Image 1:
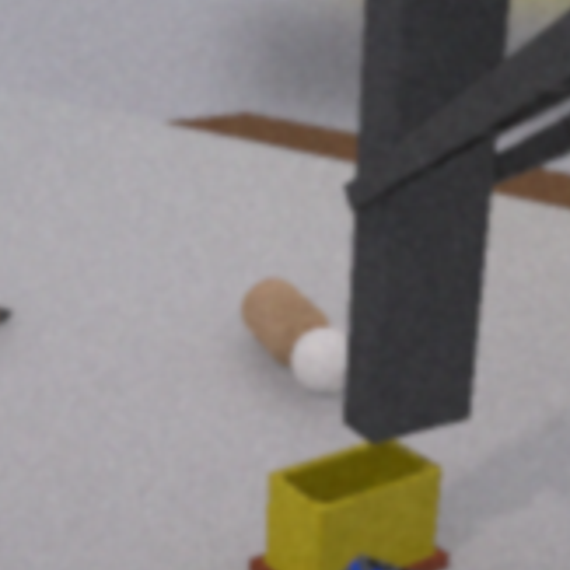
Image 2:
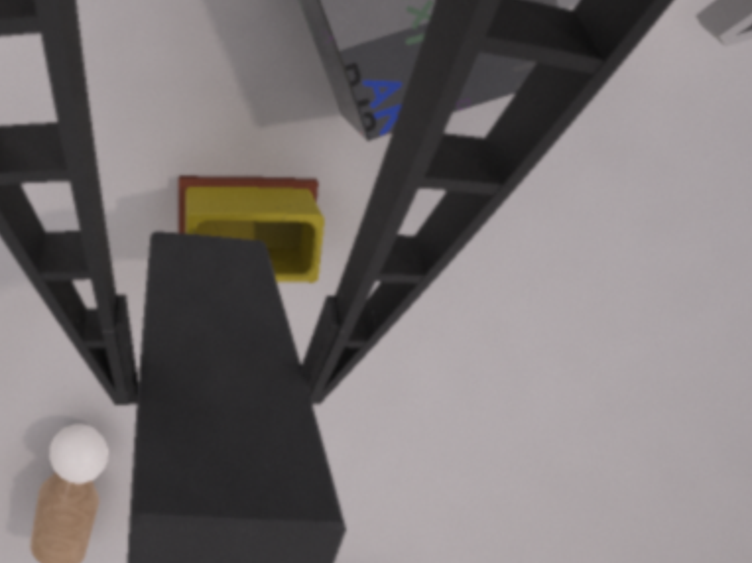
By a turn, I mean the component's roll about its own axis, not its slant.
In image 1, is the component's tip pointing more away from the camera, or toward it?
Away
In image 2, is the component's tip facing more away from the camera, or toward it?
Away
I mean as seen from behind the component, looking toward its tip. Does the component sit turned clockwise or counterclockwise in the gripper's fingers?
Clockwise
